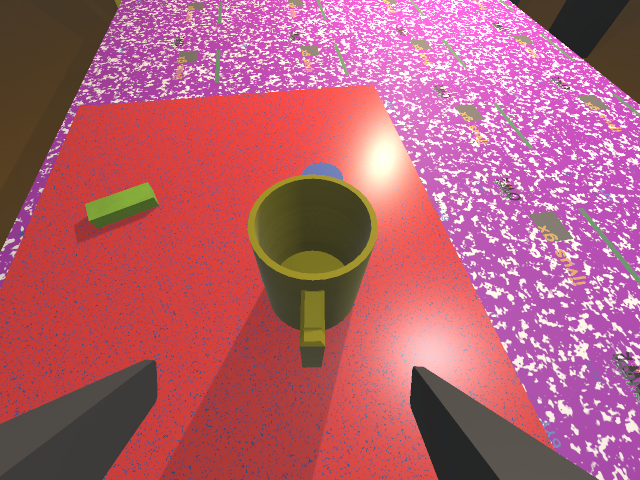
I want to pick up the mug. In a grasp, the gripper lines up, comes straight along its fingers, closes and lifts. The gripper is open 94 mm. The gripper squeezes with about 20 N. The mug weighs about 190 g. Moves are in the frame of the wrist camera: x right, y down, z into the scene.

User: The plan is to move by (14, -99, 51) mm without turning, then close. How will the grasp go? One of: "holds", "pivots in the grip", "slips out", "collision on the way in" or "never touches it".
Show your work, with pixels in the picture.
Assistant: Open fingertips: (235, 151) and (408, 156)
Their height above the table: 109 mm
Way in: clear.
Between the pads: nothing. They close 24 mm to the side of it.
Answer: never touches it

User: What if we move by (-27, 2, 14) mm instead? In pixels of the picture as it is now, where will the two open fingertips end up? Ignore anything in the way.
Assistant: (110, 366) and (335, 372)

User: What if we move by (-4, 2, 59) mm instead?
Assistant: (208, 332) and (373, 337)
